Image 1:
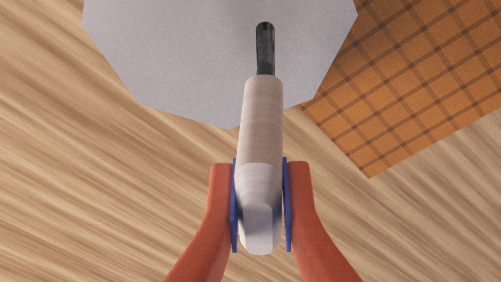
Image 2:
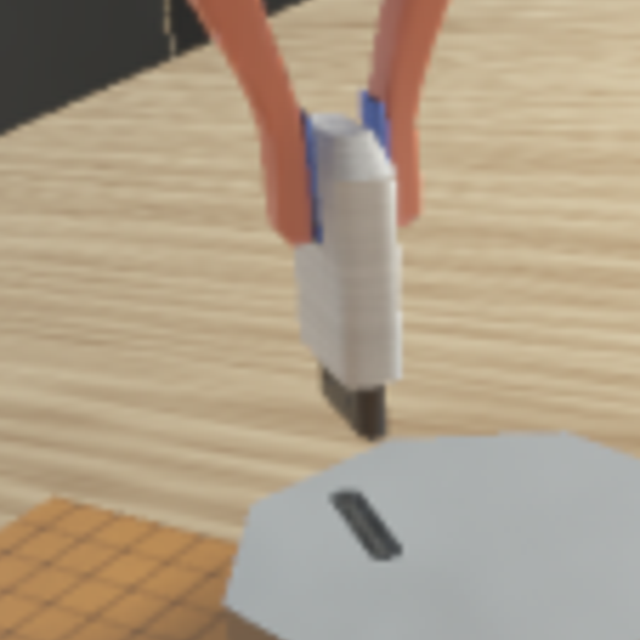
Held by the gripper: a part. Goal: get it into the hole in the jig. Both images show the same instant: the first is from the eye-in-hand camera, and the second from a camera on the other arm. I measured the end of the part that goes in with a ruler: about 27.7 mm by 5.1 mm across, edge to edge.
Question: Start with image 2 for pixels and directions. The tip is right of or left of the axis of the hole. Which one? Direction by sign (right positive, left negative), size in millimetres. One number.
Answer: -0.2

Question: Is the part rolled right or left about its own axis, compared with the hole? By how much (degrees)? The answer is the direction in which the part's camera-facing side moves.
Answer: 0.0 degrees

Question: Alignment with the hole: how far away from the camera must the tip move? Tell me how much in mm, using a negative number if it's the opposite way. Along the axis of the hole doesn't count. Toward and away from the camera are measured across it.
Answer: -1.9

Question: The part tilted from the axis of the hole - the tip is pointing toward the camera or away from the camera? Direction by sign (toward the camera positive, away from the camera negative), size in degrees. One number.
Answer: 3.5

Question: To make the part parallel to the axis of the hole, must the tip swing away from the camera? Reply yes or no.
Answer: Yes

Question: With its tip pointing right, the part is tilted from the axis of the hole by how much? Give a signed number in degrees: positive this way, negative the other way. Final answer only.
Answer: -2.3

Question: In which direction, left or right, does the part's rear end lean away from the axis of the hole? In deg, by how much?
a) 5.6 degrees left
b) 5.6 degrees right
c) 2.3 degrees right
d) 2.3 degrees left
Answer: c
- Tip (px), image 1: (266, 98)
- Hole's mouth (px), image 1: (265, 60)
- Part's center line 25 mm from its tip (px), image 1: (262, 152)
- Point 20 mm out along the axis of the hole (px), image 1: (266, 91)
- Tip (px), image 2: (353, 413)
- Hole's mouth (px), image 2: (365, 523)
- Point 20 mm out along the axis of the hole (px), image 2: (355, 424)
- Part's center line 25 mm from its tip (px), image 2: (345, 278)
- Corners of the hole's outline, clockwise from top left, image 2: (328, 494), (355, 488), (404, 553), (374, 561)
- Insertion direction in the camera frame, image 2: [0.08, 0.91, 0.42]
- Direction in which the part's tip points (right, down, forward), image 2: [0.04, 0.93, 0.36]
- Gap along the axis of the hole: 21.2 mm
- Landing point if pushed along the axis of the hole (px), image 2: (363, 518)
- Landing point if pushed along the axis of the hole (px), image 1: (265, 65)

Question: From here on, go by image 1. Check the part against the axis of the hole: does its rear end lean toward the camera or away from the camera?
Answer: Away
